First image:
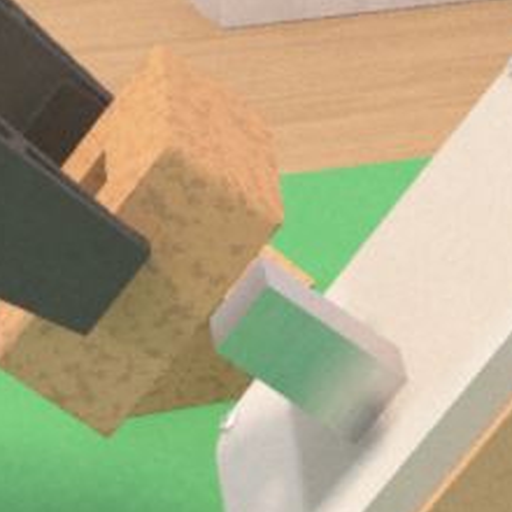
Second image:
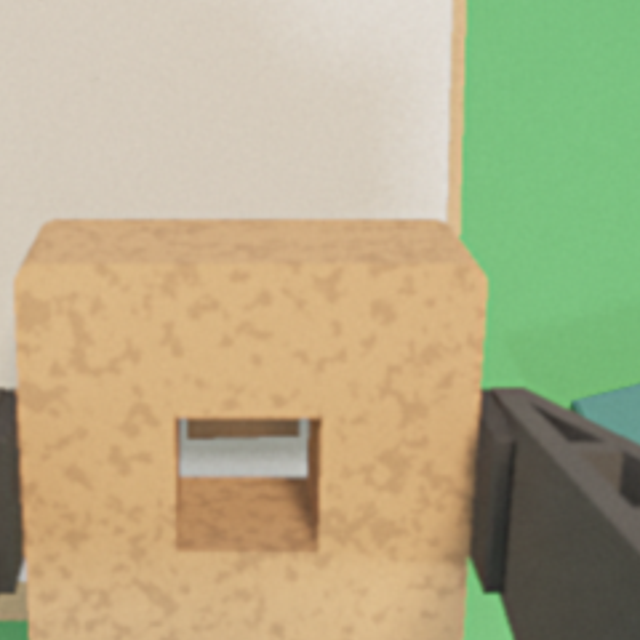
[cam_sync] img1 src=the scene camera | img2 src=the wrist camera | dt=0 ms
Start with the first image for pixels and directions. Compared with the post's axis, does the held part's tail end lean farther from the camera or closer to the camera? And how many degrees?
0 degrees

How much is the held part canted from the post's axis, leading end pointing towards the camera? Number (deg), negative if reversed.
0

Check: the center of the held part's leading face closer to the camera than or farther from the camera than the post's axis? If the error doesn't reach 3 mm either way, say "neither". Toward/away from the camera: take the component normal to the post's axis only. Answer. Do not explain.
neither

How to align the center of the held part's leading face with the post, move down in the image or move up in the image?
up

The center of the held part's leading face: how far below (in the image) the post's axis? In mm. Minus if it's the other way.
+0.9

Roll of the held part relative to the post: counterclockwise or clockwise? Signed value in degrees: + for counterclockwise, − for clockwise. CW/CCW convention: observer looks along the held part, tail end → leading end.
-2

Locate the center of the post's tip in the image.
(238,302)

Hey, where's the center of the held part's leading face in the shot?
(189,275)

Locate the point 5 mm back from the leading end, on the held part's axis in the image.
(163,258)

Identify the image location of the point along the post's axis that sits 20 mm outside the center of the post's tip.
(136,232)

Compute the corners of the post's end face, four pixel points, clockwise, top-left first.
(261,253), (267,284), (215,351), (209,318)

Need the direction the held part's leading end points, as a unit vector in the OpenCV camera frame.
[0.81, 0.52, 0.27]

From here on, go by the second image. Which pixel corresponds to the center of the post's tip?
(242,384)

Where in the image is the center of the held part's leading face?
(243,416)

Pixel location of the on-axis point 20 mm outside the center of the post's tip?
(245,441)

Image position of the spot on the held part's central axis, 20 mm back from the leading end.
(247,479)

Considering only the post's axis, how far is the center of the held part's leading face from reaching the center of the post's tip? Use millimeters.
8.9 mm

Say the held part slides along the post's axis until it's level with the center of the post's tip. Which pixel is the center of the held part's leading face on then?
(242,392)

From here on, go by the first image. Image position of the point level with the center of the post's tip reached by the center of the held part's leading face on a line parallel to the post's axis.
(234,306)

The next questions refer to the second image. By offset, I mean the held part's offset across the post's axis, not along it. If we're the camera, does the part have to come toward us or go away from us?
toward us

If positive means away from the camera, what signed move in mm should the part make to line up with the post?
-0.9 mm
